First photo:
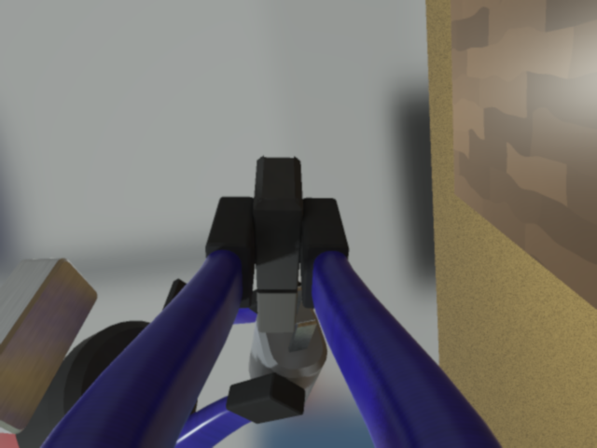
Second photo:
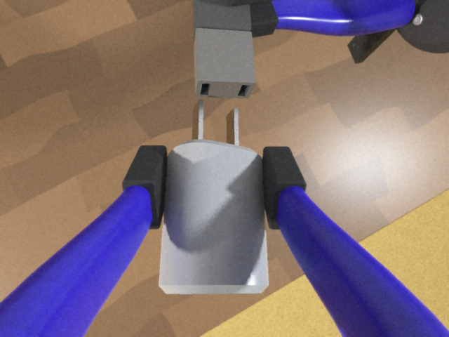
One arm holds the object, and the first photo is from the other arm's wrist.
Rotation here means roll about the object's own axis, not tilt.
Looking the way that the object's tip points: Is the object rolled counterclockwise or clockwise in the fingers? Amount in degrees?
clockwise, 23°
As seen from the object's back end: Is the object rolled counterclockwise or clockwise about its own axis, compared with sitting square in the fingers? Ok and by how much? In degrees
clockwise, 23°
